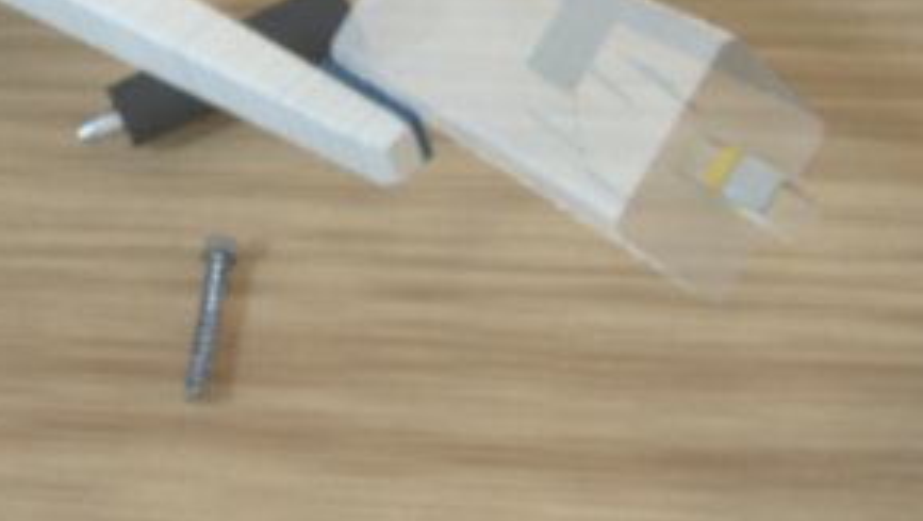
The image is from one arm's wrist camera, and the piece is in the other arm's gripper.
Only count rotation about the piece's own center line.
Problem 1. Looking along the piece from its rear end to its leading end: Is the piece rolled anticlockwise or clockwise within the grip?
clockwise
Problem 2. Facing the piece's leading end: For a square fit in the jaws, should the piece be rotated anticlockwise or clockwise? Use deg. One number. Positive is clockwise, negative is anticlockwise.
24
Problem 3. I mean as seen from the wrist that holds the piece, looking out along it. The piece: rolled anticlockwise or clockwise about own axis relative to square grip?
clockwise
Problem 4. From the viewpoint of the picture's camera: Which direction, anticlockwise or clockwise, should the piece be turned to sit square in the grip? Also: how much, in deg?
24° clockwise
